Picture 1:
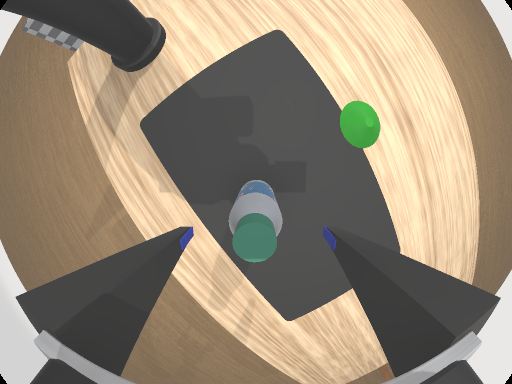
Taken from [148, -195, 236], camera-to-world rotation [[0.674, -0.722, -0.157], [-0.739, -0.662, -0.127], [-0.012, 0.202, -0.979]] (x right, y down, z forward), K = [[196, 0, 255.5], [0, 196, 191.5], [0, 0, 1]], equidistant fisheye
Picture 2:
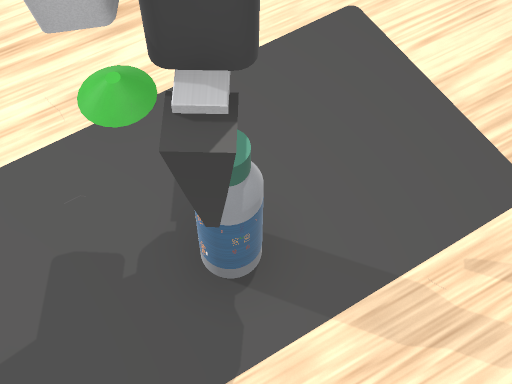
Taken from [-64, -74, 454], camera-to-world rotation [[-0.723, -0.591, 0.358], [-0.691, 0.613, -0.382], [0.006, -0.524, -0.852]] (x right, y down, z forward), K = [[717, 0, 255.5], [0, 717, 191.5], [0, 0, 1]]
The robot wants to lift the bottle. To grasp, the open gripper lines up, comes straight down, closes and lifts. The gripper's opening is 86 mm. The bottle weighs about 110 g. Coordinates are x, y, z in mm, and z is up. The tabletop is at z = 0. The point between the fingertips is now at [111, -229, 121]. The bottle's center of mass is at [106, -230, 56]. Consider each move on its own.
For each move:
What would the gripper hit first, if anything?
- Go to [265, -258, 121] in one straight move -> Nothing
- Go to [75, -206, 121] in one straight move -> The bottle
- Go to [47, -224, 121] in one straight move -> Nothing
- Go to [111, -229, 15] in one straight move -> The bottle
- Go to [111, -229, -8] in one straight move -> The bottle
